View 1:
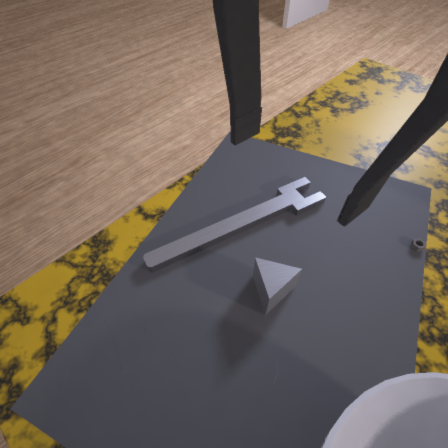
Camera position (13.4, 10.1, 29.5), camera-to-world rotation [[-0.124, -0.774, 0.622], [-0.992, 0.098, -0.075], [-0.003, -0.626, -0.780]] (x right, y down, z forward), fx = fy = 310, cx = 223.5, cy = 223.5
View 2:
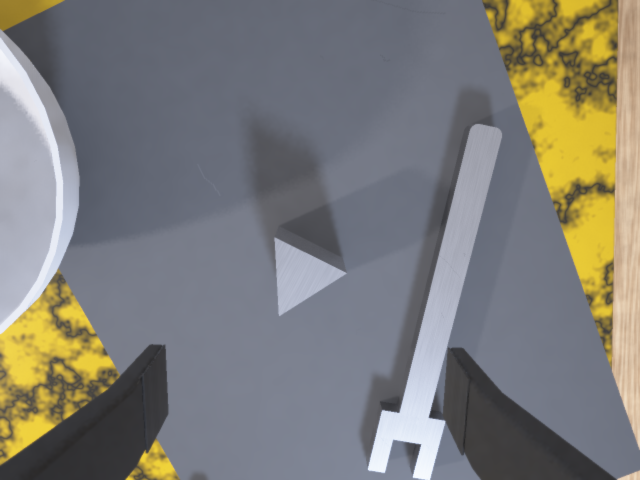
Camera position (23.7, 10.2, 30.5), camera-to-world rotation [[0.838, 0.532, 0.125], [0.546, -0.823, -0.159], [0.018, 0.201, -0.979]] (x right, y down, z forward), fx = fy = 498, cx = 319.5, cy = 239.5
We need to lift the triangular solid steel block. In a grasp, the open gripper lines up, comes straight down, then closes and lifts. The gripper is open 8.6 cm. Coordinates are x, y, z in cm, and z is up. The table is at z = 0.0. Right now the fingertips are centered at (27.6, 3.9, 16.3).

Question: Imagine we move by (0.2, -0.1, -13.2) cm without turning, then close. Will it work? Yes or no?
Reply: Yes

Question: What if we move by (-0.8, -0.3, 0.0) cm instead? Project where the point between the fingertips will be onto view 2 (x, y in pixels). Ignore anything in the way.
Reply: (279, 376)

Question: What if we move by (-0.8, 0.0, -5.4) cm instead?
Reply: (291, 308)

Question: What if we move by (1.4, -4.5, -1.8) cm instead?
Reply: (273, 472)

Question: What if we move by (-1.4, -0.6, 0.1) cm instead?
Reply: (258, 375)
